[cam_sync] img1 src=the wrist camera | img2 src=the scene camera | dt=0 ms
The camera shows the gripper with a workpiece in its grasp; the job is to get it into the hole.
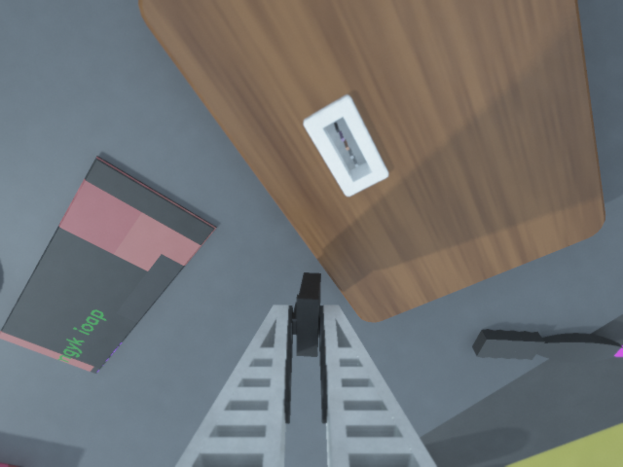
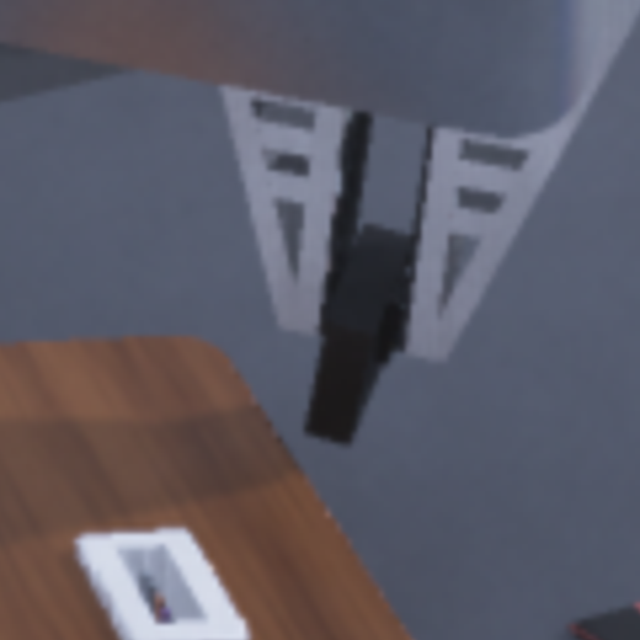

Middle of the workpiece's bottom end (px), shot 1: [312, 296]
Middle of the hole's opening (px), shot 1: [348, 151]
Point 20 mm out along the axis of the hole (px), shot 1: [362, 192]
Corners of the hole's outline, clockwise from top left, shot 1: [322, 128], [343, 116], [372, 172], [353, 182]
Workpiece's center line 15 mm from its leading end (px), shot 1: [307, 325]
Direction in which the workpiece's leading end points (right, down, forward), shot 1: [0.09, -0.34, 0.93]
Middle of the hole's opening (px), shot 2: [161, 583]
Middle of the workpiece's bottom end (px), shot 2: [345, 396]
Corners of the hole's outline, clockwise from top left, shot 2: [114, 547], [166, 544], [209, 620], [156, 623]
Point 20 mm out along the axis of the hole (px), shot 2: [176, 397]
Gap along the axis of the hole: 2.3 mm
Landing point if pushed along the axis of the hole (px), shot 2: [343, 416]
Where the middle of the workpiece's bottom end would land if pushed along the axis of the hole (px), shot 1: [311, 290]
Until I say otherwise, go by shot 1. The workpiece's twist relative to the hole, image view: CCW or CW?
CW
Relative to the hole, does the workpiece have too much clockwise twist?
Yes.
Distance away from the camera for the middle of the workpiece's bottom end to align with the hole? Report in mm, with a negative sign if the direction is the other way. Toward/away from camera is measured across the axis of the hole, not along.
-42.0
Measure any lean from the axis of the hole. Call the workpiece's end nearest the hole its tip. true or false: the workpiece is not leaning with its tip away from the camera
false
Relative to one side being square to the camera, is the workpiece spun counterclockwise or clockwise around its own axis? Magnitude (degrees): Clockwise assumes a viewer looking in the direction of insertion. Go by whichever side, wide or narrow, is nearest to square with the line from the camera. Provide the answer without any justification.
Counterclockwise, 7°
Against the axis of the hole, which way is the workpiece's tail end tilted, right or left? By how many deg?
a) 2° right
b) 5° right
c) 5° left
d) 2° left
c
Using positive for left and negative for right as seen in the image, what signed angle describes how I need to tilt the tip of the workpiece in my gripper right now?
5°
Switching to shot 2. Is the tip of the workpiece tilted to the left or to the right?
The tip is tilted to the left.
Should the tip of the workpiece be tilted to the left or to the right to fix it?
The tip should be tilted to the right.
